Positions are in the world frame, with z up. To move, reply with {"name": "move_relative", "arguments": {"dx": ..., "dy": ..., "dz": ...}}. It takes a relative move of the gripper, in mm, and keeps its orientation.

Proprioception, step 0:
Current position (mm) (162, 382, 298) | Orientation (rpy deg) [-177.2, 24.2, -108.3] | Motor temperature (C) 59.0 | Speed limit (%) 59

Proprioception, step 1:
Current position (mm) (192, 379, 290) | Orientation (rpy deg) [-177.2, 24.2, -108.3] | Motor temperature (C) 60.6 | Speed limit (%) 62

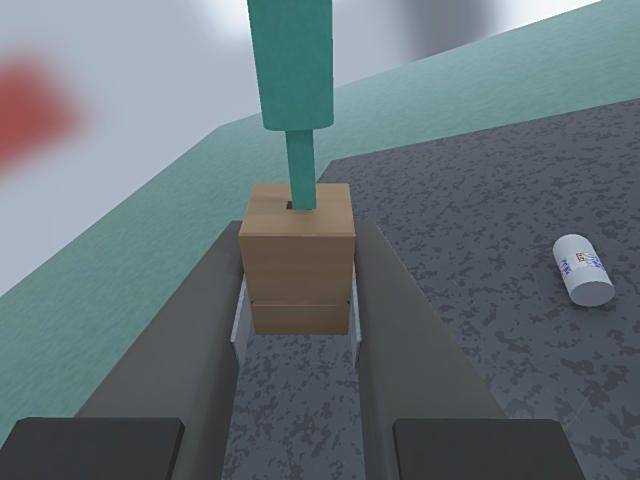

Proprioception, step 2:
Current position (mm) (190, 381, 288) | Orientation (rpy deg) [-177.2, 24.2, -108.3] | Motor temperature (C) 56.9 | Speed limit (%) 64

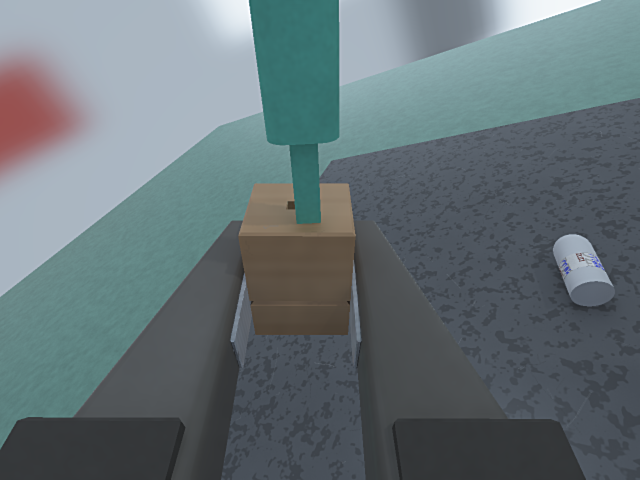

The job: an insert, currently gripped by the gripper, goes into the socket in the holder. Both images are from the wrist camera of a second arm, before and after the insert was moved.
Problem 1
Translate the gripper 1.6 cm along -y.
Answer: {"name": "move_relative", "arguments": {"dx": 0, "dy": -16, "dz": 0}}

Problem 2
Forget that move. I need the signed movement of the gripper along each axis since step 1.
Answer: (-2, 2, -2)
